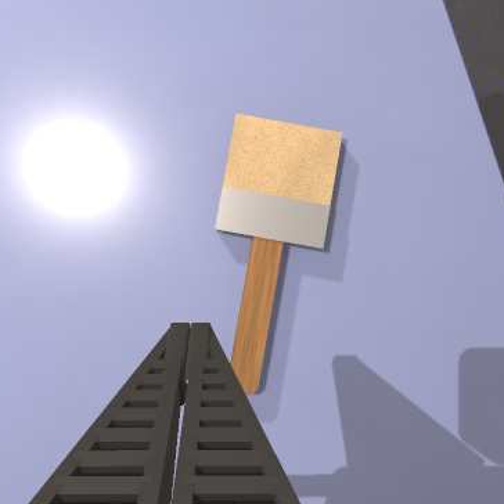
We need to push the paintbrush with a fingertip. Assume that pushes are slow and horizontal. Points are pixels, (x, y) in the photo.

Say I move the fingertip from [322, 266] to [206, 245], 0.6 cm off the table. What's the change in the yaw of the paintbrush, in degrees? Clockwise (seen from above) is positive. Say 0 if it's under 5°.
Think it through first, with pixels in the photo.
In the photo, it goes mostly left.
The center of mass is at [270, 223].
The push's line passes below the center of mass.
Pushing left, below the center of mass, turns it clockwise.
Answer: 38
